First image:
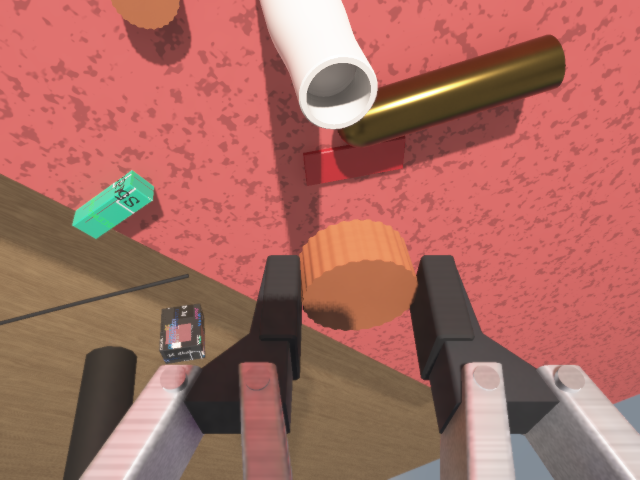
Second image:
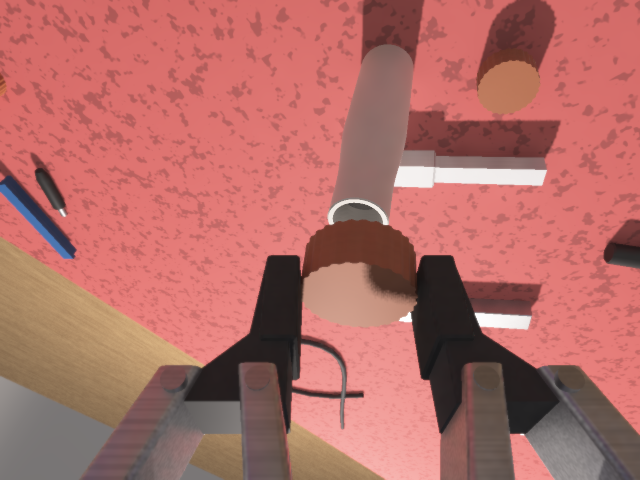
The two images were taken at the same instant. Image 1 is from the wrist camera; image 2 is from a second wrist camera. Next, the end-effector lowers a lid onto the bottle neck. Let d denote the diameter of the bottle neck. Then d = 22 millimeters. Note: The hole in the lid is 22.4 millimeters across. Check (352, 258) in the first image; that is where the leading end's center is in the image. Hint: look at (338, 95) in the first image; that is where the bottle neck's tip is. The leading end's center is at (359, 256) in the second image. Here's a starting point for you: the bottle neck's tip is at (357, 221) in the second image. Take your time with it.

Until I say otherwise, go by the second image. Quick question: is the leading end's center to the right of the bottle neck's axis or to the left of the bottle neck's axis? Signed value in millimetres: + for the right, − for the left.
+2.5
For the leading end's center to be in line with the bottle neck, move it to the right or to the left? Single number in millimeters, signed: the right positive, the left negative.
-2.5
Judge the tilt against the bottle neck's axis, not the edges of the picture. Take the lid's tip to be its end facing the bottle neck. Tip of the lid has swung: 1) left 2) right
1
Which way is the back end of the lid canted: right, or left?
It's canted right.
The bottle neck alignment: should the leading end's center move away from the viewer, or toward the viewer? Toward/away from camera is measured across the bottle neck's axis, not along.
away
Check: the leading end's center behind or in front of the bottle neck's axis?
in front
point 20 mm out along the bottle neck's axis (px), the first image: (357, 137)
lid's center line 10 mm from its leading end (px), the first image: (358, 289)
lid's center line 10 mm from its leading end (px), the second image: (357, 289)
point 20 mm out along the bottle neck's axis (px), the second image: (349, 264)
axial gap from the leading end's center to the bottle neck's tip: 36.7 mm
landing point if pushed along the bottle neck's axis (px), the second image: (375, 166)
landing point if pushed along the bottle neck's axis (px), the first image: (323, 170)
